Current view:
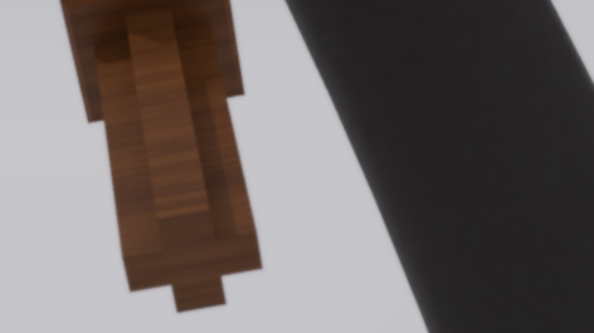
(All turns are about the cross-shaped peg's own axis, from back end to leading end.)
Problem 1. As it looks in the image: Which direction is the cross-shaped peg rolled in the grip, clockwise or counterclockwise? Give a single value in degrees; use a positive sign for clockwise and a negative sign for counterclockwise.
-3.0
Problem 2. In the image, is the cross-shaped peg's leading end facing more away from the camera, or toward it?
toward
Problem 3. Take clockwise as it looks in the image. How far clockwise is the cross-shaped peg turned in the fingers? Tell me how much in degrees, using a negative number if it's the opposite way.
-3.0
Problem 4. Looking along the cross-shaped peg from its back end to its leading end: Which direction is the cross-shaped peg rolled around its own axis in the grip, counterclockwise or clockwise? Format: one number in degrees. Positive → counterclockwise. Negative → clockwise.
-3.0
